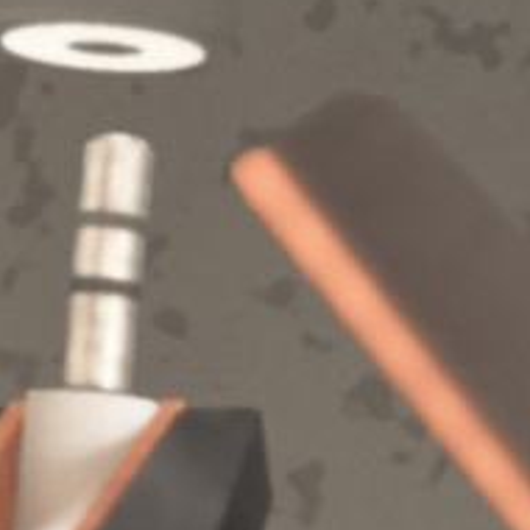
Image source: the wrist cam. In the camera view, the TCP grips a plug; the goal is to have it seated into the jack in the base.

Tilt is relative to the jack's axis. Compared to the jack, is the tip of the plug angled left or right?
Right.
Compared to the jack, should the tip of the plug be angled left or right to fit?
Left.
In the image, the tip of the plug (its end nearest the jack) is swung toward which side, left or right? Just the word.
right
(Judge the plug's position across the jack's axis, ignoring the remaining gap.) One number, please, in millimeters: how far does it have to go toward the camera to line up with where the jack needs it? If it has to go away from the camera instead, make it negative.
+3.5 mm
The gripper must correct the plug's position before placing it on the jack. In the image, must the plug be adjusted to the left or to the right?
To the left
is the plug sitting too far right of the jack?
yes
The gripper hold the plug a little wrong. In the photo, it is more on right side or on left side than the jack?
Right side
